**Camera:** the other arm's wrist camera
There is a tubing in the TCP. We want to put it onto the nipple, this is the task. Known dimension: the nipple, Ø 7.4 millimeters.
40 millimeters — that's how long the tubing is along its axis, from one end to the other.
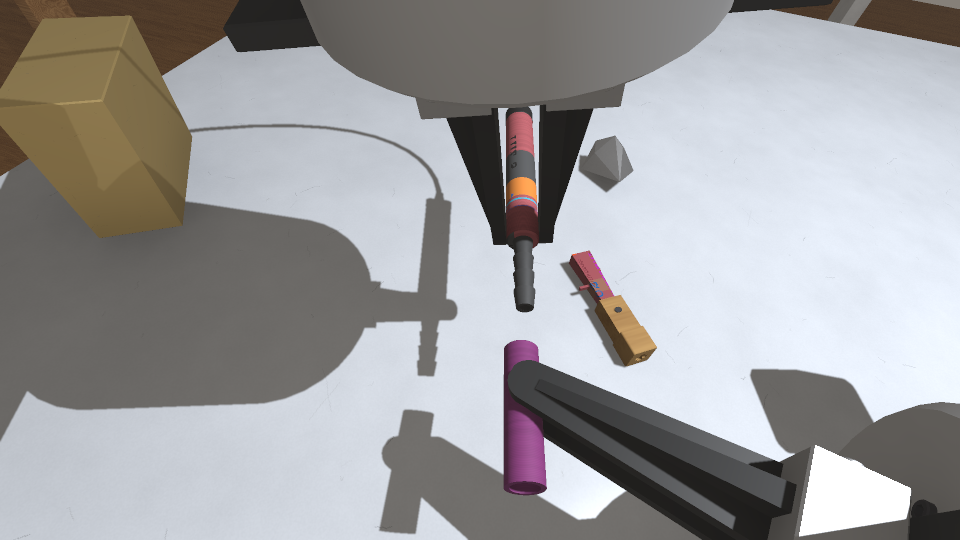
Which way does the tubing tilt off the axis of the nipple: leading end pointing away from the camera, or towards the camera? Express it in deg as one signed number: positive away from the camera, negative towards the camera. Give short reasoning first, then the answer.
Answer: If it were straight, the tubing would be seen about 65° from end-on
It's seen about 57° from end-on
Its back end leans 65 - 57 = 8° towards the camera, so its leading end points away from the camera
So: +8
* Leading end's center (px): [521, 349]
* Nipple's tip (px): [524, 308]
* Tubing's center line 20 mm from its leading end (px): [522, 410]
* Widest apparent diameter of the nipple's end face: 18 px
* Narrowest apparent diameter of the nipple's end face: 9 px
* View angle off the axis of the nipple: 60°
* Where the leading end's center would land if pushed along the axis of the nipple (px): [520, 307]
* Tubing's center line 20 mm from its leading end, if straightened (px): [522, 414]
